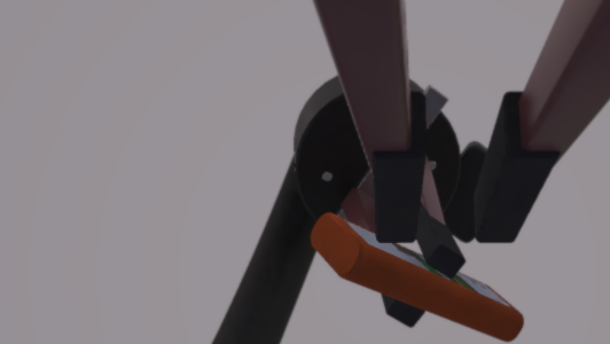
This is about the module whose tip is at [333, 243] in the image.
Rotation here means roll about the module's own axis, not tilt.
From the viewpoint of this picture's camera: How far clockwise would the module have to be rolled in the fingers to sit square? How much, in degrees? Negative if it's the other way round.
+7.8
